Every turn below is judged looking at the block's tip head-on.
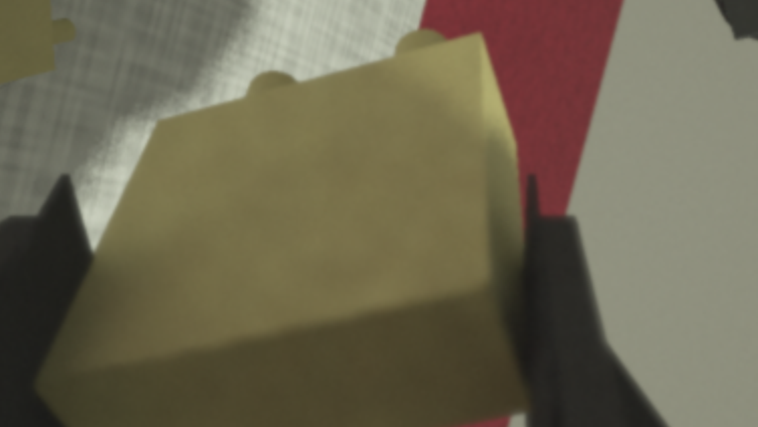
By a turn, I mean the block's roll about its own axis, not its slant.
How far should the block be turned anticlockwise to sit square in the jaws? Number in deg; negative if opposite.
17
